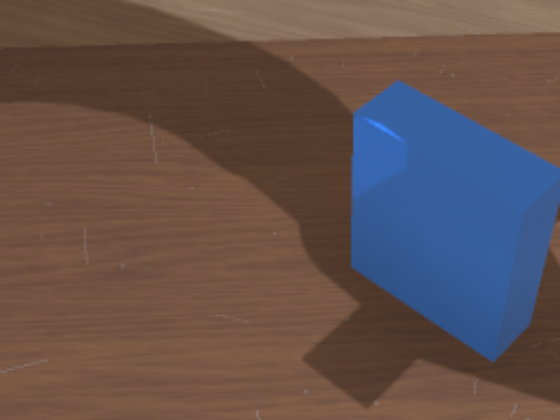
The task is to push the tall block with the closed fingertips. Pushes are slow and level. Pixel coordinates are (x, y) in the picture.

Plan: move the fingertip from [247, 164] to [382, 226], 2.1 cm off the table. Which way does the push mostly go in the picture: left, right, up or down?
right

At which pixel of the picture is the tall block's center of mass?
[446, 224]

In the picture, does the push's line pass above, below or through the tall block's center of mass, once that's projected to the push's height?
Through it

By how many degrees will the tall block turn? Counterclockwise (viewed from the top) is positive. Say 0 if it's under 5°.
0
